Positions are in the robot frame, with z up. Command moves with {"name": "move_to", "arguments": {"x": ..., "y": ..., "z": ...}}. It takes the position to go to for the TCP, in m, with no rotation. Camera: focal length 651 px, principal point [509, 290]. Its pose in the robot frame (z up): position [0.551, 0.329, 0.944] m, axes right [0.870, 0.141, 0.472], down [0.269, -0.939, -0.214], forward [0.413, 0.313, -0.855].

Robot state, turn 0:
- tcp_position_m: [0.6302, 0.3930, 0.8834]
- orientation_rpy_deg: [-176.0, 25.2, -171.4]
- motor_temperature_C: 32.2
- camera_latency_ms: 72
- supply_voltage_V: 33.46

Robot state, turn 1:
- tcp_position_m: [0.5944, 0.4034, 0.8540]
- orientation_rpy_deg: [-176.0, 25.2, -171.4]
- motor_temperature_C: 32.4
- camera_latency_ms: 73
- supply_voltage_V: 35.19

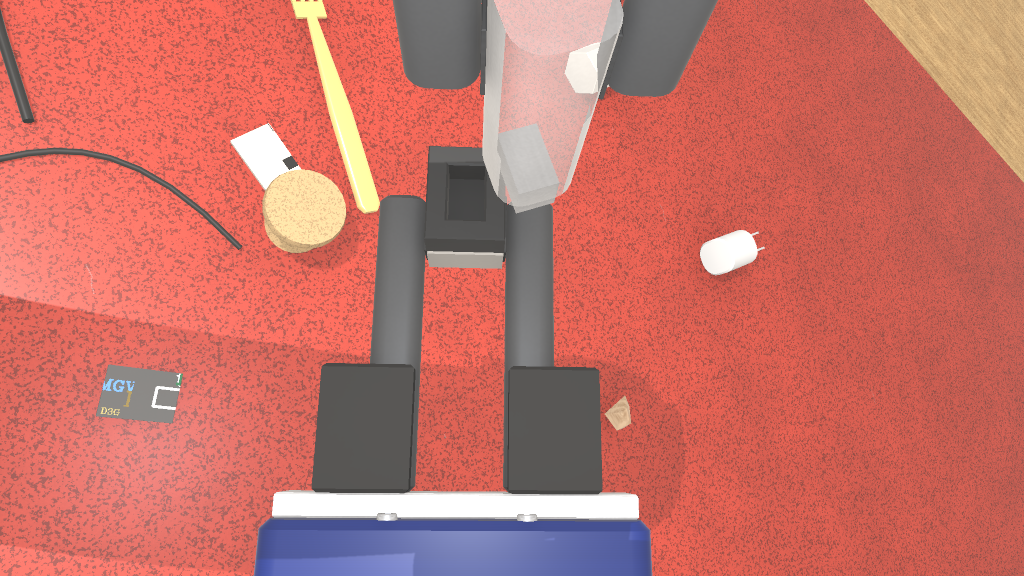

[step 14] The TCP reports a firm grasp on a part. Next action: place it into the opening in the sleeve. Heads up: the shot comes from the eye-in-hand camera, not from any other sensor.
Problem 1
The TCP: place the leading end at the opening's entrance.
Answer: {"name": "move_to", "arguments": {"x": 0.5877, "y": 0.4060, "z": 0.8335}}
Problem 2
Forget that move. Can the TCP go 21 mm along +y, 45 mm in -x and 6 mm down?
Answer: {"name": "move_to", "arguments": {"x": 0.5494, "y": 0.4244, "z": 0.8480}}
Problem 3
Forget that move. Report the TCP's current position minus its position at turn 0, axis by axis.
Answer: [-0.0358, 0.0104, -0.0294]
